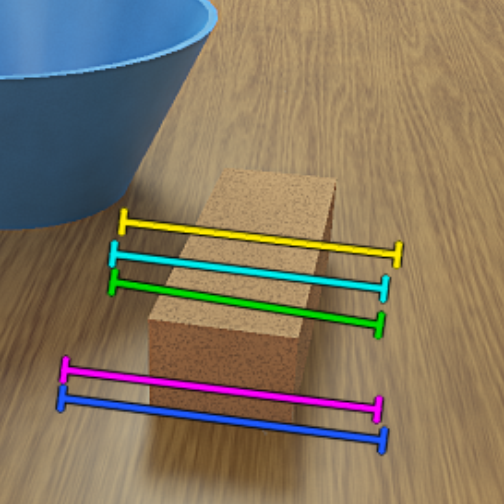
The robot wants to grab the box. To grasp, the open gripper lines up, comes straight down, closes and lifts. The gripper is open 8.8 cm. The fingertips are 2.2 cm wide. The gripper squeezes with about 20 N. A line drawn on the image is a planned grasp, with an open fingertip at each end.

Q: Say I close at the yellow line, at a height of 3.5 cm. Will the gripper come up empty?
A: Yes.
